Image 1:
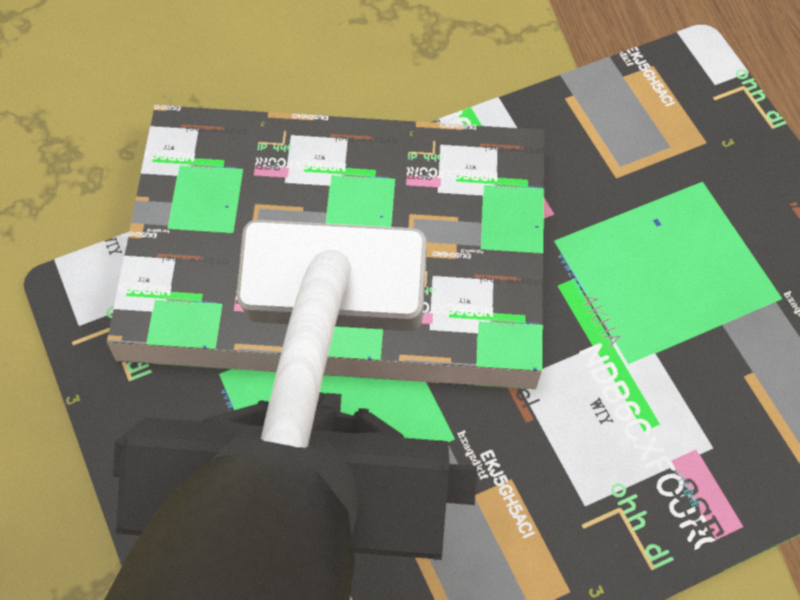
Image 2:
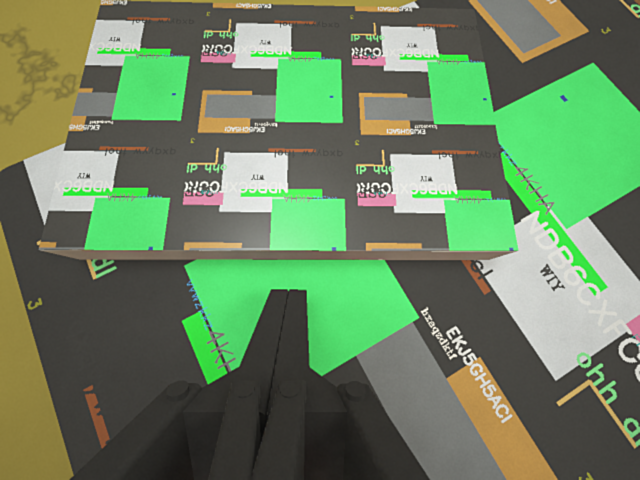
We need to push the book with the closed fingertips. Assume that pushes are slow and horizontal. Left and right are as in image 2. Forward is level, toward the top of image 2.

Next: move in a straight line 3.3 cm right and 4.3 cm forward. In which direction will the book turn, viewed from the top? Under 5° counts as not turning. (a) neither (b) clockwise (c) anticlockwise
c

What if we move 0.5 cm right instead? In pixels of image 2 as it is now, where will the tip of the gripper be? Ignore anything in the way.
(301, 312)

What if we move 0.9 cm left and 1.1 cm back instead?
(267, 338)

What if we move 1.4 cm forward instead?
(289, 279)

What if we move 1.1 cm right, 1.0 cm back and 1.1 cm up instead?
(313, 339)
